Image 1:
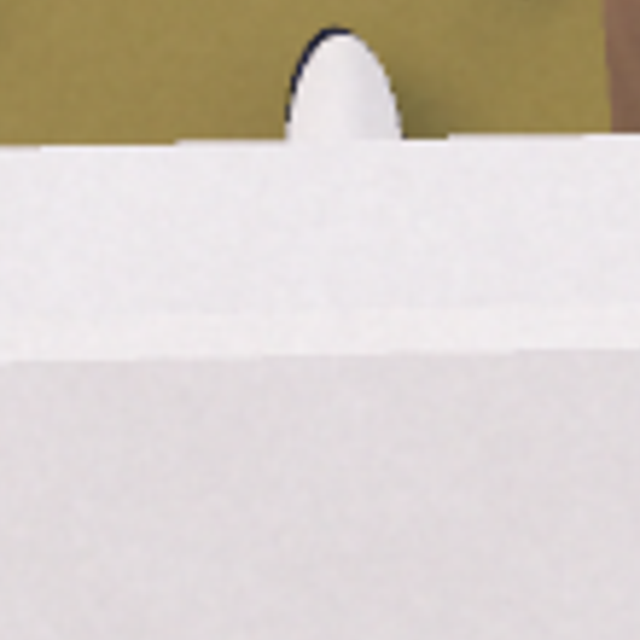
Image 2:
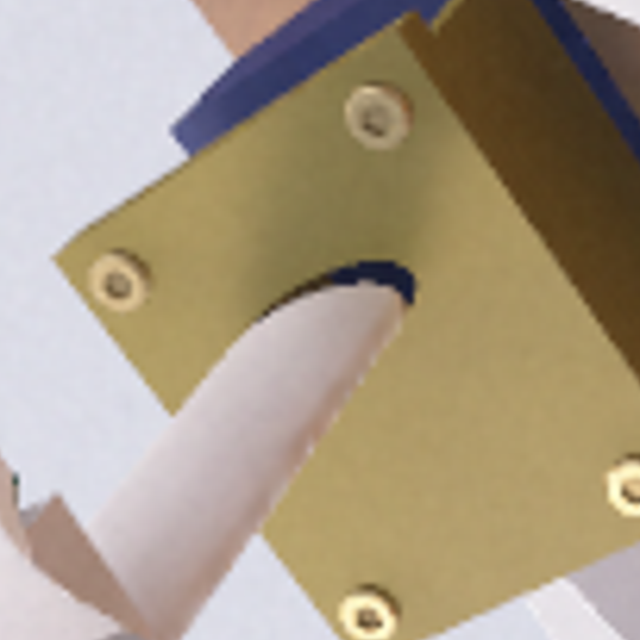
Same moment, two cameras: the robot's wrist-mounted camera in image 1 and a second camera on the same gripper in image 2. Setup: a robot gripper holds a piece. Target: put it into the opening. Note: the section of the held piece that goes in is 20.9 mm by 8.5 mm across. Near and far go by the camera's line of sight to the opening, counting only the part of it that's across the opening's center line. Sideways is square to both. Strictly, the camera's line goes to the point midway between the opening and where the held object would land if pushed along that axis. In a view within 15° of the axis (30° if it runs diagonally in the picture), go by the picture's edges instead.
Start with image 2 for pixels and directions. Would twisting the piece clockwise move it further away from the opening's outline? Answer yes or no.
Yes
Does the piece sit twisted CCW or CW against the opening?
It sits twisted 4° CW.
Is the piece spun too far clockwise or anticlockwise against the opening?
clockwise
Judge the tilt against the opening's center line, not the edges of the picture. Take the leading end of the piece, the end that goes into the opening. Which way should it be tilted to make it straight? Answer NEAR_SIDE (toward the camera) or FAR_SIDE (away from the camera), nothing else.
NEAR_SIDE
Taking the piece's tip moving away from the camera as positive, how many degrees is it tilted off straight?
2°
